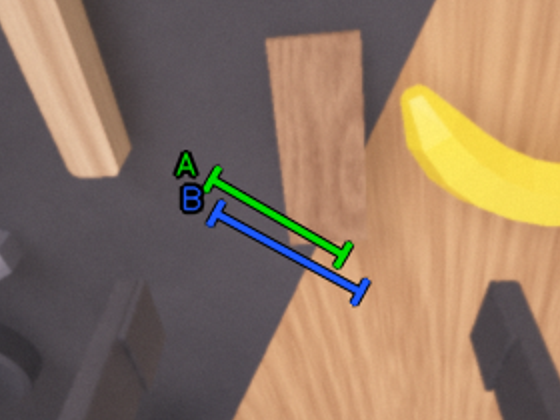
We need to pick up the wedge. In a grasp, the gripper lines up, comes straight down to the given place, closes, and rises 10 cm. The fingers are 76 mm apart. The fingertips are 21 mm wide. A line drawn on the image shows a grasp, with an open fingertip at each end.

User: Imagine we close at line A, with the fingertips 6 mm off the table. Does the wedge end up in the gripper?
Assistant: No.
